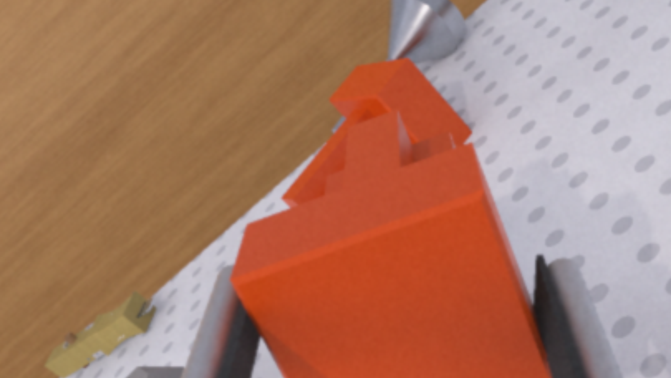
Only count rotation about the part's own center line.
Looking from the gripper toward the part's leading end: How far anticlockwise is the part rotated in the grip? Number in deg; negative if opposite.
20
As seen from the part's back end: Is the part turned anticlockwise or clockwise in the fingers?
Anticlockwise
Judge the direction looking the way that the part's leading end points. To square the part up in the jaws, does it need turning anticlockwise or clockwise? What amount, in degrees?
20° clockwise
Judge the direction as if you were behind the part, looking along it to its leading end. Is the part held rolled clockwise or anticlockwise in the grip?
Anticlockwise
